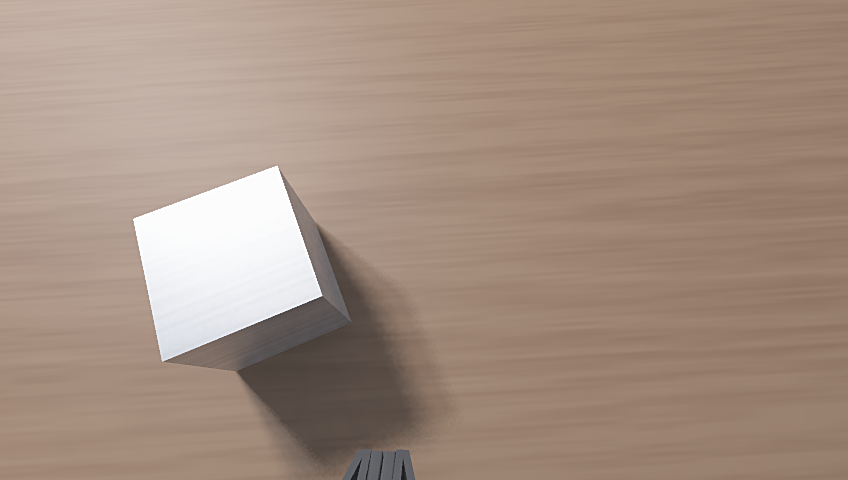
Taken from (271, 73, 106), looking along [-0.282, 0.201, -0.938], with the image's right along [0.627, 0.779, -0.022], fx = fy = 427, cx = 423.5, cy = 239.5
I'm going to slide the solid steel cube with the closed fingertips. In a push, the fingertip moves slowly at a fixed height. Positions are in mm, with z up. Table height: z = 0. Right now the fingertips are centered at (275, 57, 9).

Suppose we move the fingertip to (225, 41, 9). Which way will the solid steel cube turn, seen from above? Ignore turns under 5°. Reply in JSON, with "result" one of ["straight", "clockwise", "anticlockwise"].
{"result": "clockwise"}
